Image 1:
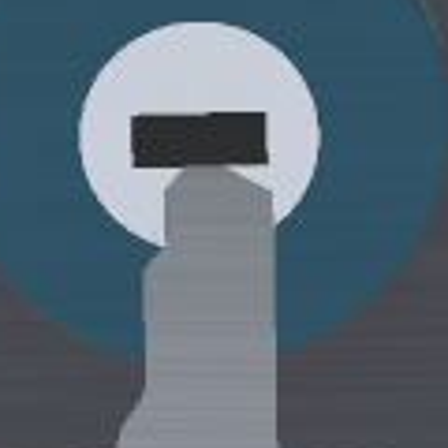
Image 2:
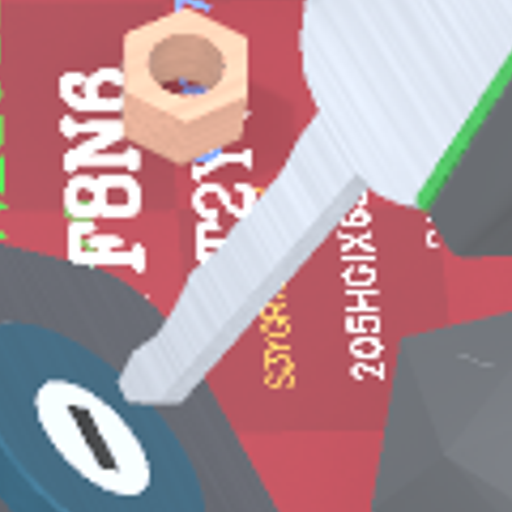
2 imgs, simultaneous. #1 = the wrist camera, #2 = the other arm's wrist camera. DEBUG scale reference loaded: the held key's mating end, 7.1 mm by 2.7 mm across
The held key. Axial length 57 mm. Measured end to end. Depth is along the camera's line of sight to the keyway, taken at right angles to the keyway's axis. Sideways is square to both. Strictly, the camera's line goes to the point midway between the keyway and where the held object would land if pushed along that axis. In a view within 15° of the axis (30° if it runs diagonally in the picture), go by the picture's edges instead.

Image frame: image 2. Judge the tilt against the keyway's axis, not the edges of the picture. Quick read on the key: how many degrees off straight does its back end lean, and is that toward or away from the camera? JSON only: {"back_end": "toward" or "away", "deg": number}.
{"back_end": "toward", "deg": 2}
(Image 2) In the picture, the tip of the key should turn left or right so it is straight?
left
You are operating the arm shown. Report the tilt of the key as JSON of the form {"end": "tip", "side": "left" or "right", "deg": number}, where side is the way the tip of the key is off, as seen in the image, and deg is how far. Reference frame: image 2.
{"end": "tip", "side": "right", "deg": 2}
